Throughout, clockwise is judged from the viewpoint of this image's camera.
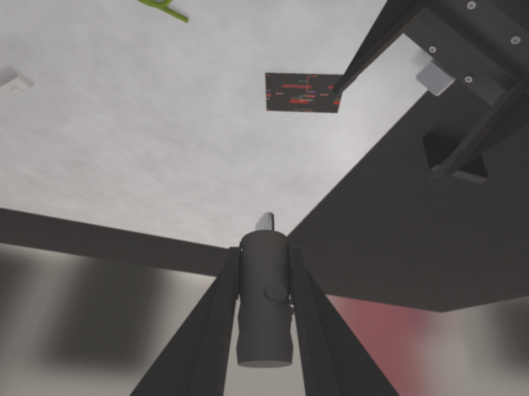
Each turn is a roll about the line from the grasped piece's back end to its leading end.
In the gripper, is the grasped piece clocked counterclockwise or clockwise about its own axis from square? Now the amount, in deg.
Clockwise, 23°

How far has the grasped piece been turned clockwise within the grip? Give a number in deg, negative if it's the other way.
23
